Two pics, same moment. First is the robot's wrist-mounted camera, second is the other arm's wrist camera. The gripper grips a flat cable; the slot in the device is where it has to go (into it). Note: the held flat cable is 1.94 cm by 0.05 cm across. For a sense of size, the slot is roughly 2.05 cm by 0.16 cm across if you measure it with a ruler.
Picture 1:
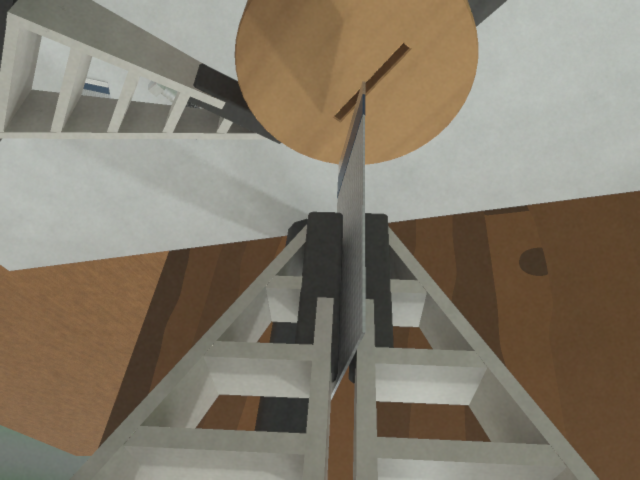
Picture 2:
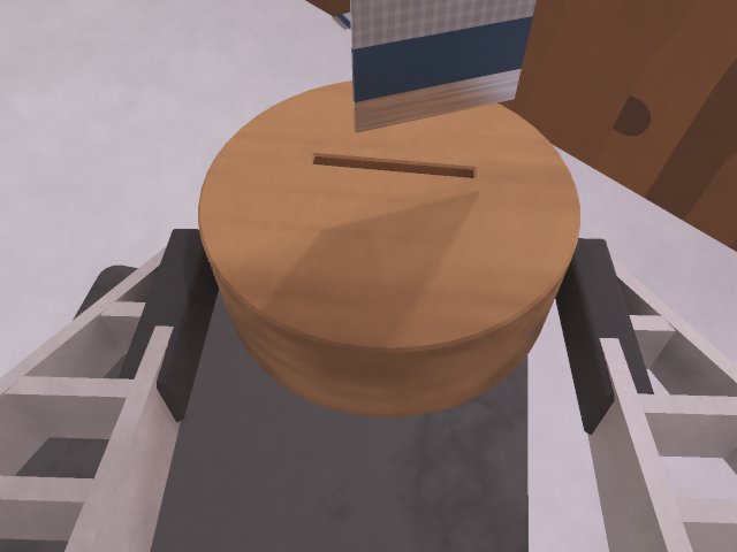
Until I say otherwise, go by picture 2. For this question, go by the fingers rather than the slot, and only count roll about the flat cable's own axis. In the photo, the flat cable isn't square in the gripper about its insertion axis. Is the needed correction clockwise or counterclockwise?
Counterclockwise

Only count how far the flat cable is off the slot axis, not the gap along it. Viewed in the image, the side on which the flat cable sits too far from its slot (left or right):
Right

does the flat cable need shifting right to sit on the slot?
no

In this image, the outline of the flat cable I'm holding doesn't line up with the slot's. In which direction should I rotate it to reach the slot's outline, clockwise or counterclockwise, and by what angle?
Clockwise, 26.3°.

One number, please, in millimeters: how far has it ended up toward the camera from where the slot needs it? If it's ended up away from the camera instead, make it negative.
+0.8 mm

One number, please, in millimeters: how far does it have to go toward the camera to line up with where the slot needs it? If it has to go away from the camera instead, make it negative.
-0.8 mm

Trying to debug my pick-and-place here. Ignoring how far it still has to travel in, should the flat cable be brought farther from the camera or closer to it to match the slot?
Farther
